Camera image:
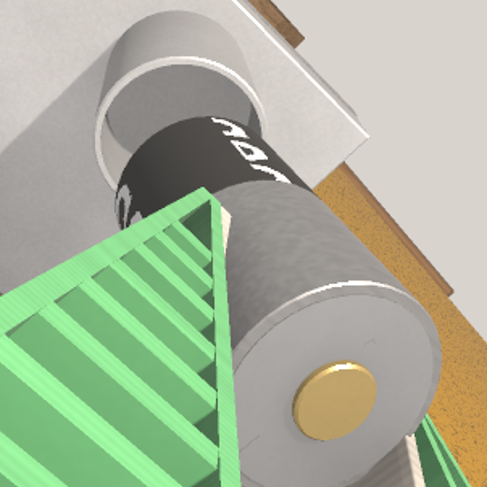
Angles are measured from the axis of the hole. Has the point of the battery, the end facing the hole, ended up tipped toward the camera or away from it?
Toward the camera
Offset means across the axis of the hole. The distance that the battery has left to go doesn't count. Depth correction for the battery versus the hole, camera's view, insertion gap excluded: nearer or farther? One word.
nearer
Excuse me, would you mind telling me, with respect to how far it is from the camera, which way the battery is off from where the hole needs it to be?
Too far from the camera
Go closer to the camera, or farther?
Closer.
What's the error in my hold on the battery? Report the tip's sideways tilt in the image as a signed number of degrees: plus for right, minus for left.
-13°
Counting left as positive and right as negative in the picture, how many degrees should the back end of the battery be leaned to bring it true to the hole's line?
13°
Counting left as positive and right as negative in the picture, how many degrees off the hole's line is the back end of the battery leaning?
-13°
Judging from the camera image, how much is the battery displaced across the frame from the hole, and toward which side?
2.0 mm toward the right
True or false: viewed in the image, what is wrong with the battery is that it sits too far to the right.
True
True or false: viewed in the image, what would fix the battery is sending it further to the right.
False
